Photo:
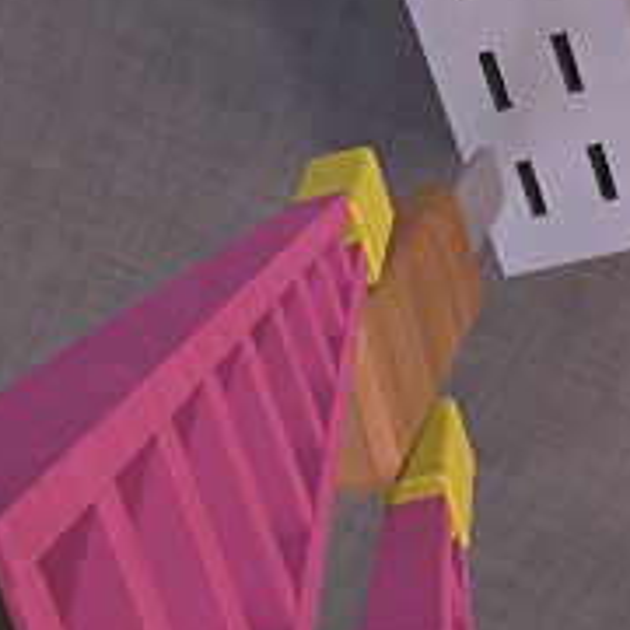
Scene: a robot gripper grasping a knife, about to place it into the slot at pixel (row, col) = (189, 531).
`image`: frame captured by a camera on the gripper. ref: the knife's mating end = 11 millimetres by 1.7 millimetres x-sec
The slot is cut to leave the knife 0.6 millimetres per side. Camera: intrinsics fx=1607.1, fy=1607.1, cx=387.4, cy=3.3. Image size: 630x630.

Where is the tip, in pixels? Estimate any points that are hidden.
(496, 168)

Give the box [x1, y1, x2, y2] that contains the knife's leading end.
[488, 145, 505, 192]

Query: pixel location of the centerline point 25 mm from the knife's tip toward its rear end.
(479, 194)

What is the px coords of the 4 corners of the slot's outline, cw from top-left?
(514, 163), (530, 159), (548, 214), (533, 217)

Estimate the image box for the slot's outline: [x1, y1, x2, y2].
[514, 159, 548, 217]

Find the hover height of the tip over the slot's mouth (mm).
3.4

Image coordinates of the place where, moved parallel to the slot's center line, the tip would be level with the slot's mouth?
(497, 159)

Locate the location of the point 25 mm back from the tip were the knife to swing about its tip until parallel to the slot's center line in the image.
(491, 245)

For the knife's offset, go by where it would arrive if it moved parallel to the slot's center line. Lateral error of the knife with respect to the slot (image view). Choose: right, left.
Left

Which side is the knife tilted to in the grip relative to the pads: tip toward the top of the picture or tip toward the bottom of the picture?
down

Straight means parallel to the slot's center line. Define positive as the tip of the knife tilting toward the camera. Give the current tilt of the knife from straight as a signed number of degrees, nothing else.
-21

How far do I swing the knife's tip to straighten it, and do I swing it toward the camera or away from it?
21°, toward the camera

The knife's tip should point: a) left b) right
a

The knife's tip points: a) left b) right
b

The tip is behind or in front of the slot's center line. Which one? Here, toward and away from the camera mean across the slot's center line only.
in front

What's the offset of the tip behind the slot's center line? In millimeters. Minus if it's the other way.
-6.1
